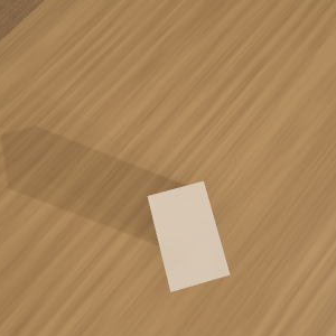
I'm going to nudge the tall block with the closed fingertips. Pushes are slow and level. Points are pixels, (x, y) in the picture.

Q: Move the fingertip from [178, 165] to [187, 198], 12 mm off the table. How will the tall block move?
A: It slides, and turns clockwise by about 15° (seen from above).
